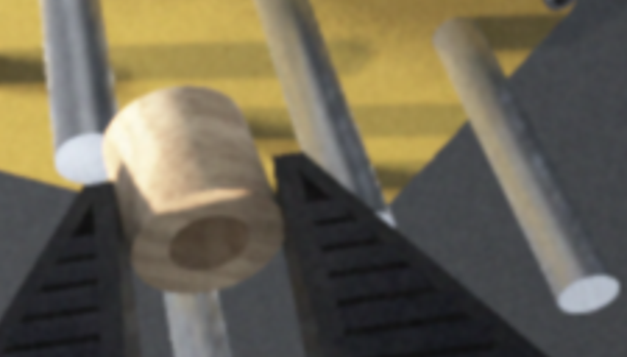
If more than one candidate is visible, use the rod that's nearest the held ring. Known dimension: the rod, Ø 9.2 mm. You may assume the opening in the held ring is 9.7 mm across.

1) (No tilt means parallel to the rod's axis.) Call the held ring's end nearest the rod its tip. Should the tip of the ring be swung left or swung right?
It should be swung right.
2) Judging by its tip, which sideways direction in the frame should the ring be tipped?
Right
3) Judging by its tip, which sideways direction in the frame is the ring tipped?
Left
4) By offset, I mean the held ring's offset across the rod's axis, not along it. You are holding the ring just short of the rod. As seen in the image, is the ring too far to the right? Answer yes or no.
Yes
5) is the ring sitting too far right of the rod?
yes
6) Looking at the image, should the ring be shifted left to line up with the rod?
Yes
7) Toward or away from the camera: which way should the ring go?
Away from the camera
